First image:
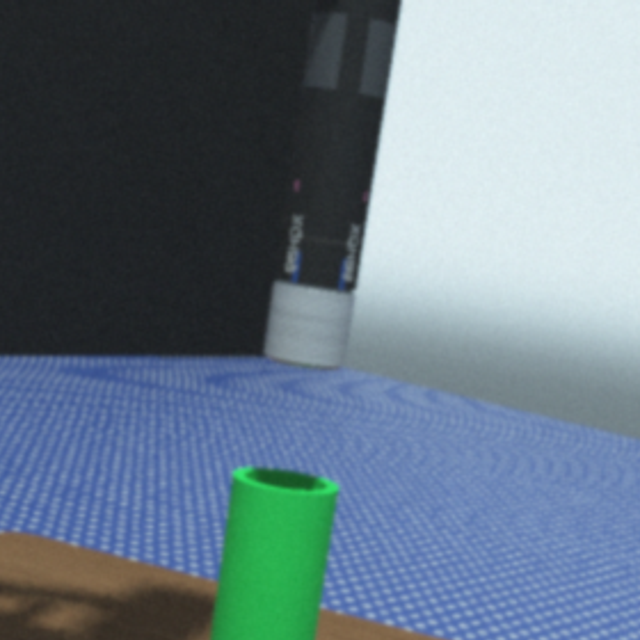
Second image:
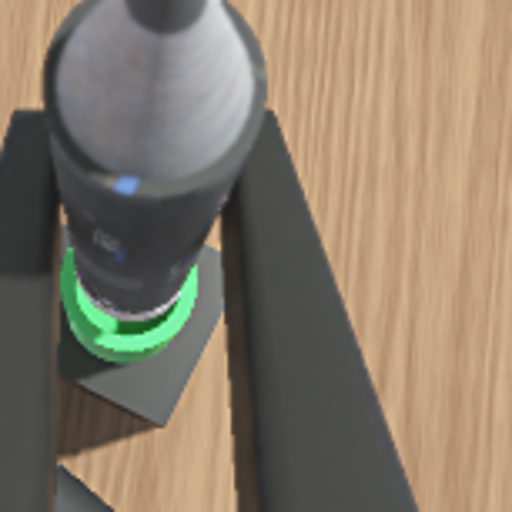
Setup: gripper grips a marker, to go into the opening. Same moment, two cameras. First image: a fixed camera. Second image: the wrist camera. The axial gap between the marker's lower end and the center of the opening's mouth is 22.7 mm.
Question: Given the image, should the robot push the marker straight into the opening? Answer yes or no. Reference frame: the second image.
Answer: Yes. It's lined up and straight, so slide it straight in.

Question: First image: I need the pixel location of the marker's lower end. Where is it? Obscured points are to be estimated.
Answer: [303, 363]

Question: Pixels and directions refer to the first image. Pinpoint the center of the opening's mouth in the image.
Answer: [286, 480]

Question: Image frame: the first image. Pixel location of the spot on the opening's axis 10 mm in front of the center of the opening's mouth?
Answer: [293, 429]

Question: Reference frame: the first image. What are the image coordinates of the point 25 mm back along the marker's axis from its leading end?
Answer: [324, 228]

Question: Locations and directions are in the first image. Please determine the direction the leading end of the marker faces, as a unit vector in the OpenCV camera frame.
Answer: [-0.15, 0.96, 0.24]

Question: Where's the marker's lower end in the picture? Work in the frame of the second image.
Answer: [131, 266]

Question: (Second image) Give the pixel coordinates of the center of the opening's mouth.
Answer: [128, 282]

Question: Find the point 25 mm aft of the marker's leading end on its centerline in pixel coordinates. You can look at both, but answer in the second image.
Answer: [134, 245]

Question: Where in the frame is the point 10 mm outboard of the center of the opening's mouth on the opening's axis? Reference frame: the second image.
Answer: [129, 275]

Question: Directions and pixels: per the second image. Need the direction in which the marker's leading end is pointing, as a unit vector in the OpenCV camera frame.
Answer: [0.00, 0.15, 0.99]

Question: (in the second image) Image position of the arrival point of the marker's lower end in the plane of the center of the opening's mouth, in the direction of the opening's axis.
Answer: [129, 281]

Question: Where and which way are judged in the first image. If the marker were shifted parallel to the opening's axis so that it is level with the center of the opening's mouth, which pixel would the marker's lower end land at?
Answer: [286, 480]
